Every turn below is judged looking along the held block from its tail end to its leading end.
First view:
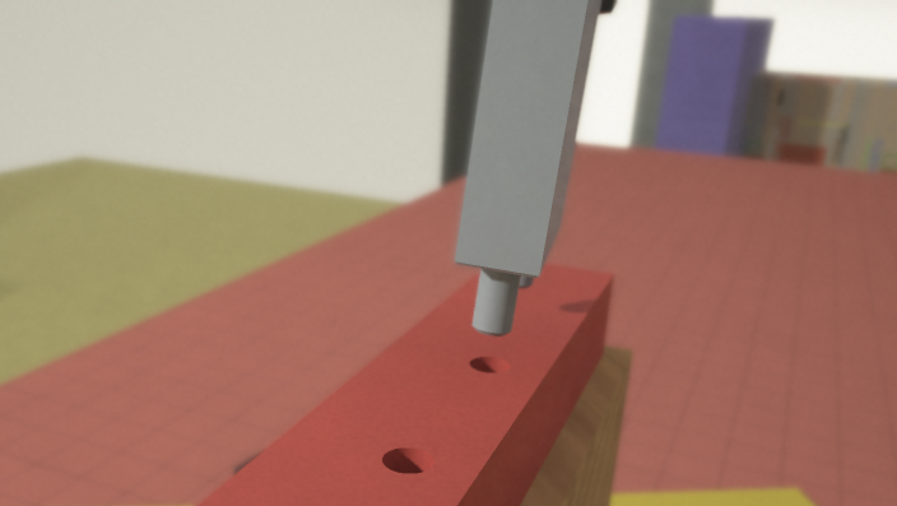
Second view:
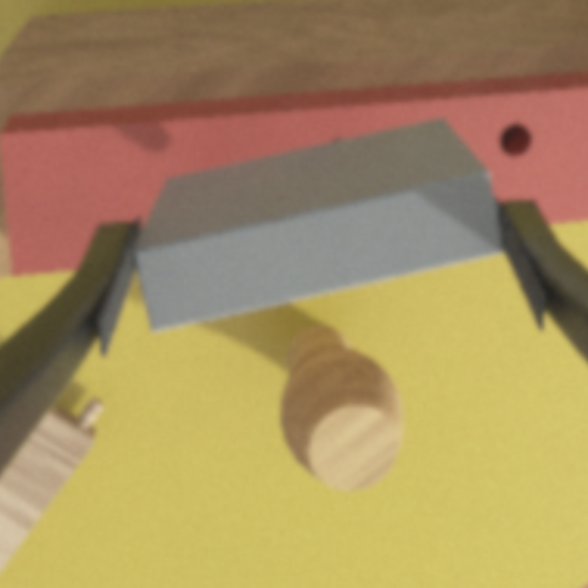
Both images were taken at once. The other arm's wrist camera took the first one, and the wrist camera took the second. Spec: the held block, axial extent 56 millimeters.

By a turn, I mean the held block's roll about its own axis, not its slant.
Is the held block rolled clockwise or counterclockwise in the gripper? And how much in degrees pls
9° counterclockwise
